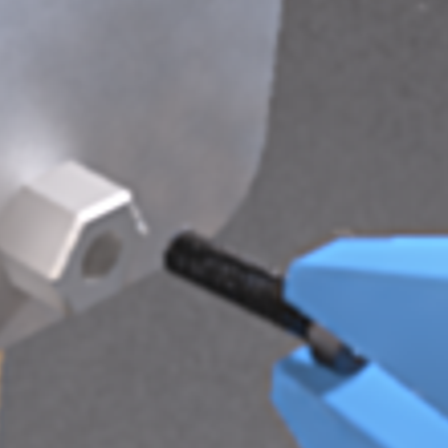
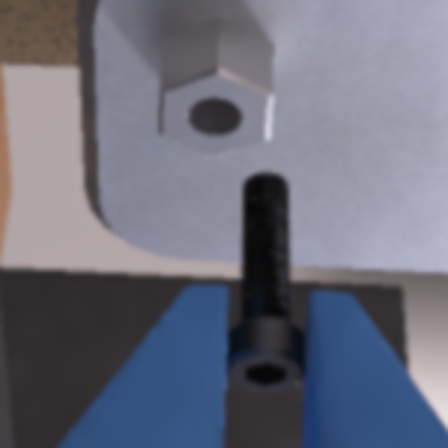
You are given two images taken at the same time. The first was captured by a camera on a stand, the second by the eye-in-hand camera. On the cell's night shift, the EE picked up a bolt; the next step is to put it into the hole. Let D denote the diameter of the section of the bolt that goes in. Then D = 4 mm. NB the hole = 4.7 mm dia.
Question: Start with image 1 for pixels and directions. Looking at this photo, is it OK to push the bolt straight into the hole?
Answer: No. Swing the bolt's tail end 2° toward the bottom of the picture, pivoting on its tip. Shift the bolt 0.34 cm toward the bottom of the picture and 0.28 cm to the far side. Then slide it straight in.
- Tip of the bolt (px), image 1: (177, 249)
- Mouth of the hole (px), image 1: (101, 256)
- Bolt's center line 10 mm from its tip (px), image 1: (278, 300)
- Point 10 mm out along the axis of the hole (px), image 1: (195, 309)
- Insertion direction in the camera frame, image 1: [-0.69, -0.39, 0.61]
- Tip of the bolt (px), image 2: (265, 185)
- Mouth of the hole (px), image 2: (215, 117)
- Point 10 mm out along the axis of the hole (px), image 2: (211, 205)
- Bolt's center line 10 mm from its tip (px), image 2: (265, 285)
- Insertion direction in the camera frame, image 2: [0.05, -0.77, 0.64]
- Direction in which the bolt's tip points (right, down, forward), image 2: [0.04, -0.80, 0.60]
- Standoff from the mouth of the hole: 0.76 cm
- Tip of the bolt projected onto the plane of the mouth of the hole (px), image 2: (266, 119)
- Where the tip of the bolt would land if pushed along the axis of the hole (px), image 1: (105, 209)
